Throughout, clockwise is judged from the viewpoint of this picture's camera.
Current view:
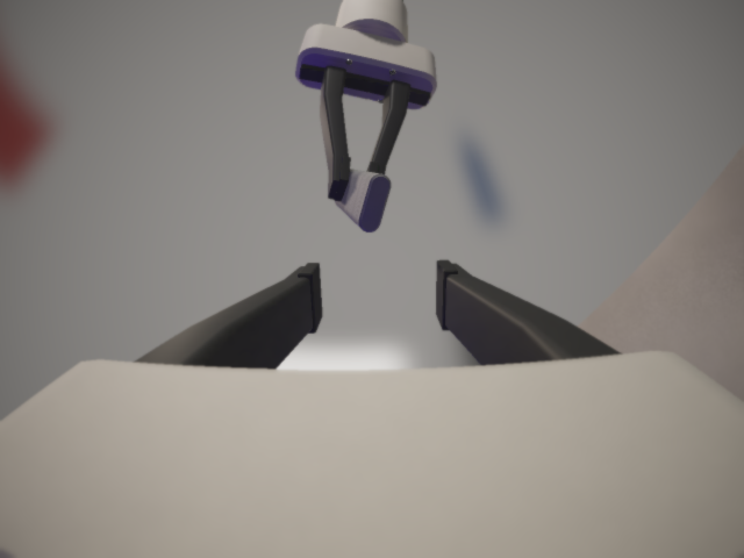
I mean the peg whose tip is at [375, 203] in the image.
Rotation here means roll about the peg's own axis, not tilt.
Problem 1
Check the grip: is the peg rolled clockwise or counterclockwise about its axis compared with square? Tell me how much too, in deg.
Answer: 4° clockwise
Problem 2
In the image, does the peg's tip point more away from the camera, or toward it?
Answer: Toward
